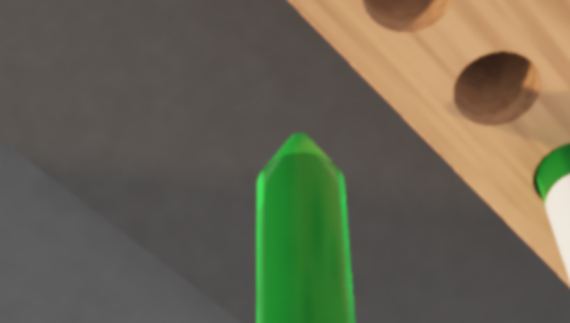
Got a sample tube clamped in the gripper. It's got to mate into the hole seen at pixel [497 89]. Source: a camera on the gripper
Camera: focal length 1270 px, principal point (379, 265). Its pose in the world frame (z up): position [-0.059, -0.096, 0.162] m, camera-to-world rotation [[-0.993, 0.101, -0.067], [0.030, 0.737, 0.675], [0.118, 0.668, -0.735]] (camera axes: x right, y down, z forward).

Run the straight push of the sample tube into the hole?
Not yet. Tilt the sample tube's rear end 3° right, pivoting on its tip. Move the sample tube 21 mm right and 6 mm away from the camera. Then slide it straight in.
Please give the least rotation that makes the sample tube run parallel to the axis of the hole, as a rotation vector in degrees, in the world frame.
[-1, -3, 0]
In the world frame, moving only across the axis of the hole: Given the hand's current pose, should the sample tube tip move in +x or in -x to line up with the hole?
-x
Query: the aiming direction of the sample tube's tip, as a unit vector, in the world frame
[-0.05, 0.01, -1.00]
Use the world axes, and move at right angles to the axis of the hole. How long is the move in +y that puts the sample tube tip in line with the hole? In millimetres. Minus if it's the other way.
2
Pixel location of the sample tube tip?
(299, 141)
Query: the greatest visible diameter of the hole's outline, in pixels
90 px
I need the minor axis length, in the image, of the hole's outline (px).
72 px
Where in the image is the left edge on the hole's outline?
(453, 99)
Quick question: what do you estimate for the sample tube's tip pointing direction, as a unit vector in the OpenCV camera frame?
[-0.07, -0.66, 0.75]
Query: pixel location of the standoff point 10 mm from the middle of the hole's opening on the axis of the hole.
(515, 144)
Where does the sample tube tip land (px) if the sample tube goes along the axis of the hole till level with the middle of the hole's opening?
(293, 89)
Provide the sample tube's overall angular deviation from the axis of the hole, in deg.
3°
